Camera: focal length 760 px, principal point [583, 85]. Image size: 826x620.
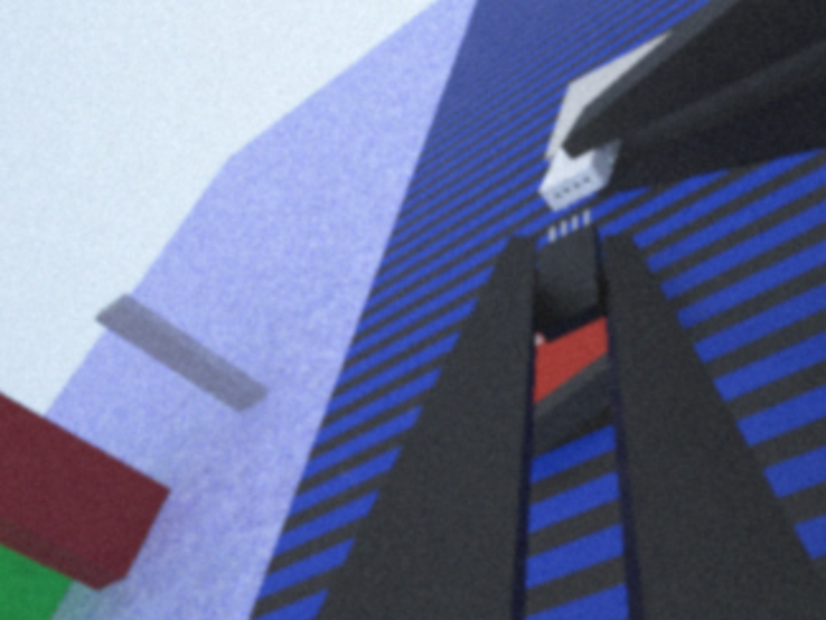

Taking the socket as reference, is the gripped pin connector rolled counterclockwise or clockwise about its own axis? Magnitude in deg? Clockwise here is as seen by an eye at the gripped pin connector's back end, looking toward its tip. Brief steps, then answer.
Across its tip, its midline runs from [551, 229] to [588, 211]
Matched to the socket, that would run from [553, 231] to [587, 209]
So it's rolled about 8° clockwise
Final answer: Clockwise, 8°

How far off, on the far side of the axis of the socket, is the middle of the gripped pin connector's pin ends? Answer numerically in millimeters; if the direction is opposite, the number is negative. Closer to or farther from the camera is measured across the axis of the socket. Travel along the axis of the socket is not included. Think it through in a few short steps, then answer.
Tip at [570, 220], socket at [572, 188]
Gap along the axis ≈ 7.1 mm
Pushed straight in, it lands at [577, 201]
Its miss has a component of 9.4 px away from the camera
Scale that way ≈ 4.01 px/mm
Offset = 9.4 / 4.01 = 2.3 mm
Final answer: 2.3

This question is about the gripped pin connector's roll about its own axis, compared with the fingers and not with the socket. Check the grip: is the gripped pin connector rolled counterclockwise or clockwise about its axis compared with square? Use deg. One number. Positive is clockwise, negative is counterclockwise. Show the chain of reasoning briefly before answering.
Across its tip, its midline runs from [551, 229] to [588, 211]
Square in the fingers, that would run from [549, 221] to [591, 220]
So it's rolled about 28° counterclockwise
Final answer: -28

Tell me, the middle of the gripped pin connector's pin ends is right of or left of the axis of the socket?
Right

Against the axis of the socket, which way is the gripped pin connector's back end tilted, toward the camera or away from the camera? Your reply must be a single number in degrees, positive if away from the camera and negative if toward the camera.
-9

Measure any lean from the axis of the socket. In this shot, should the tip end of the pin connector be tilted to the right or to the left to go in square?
It should be tilted to the right.

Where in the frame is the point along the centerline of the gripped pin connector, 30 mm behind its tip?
[571, 313]

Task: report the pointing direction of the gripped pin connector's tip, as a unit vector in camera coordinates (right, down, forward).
[-0.02, -0.33, 0.94]

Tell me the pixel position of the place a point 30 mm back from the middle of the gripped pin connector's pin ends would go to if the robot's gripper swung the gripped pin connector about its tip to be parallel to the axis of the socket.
[530, 324]

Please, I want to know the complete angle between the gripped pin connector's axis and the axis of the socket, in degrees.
14°
